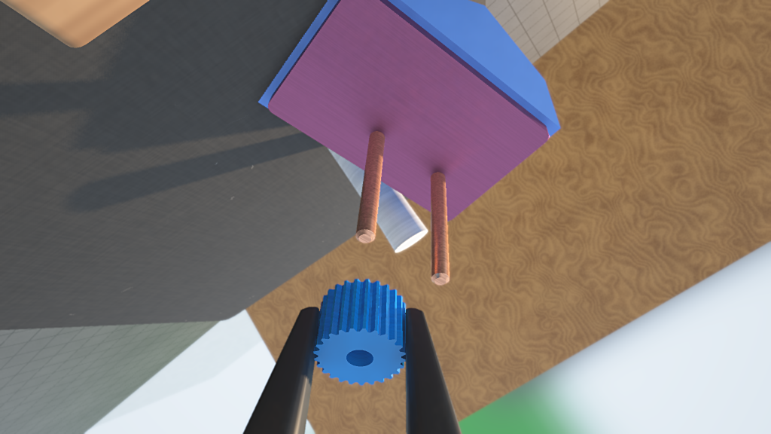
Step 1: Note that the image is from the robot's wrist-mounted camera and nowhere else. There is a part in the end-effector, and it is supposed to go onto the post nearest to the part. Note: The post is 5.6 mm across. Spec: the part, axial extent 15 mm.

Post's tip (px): (365, 238)
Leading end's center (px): (363, 308)
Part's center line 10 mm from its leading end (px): (361, 341)
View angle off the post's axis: 46 degrees
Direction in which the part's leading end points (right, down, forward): [0.02, -0.63, 0.78]
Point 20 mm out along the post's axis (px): (358, 294)
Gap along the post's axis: 26.3 mm
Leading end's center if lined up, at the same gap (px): (356, 314)
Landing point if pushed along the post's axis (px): (371, 232)
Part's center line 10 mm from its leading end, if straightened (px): (359, 343)
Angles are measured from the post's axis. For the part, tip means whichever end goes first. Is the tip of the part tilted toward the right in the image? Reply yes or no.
no
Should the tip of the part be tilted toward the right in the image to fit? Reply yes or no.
yes
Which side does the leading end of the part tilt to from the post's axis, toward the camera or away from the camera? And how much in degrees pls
4 degrees away
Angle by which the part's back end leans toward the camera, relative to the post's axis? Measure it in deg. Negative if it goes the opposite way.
4
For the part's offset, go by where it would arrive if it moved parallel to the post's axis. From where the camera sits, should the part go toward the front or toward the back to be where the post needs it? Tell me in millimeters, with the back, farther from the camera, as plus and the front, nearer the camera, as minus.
+2.6 mm
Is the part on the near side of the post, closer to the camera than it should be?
Yes
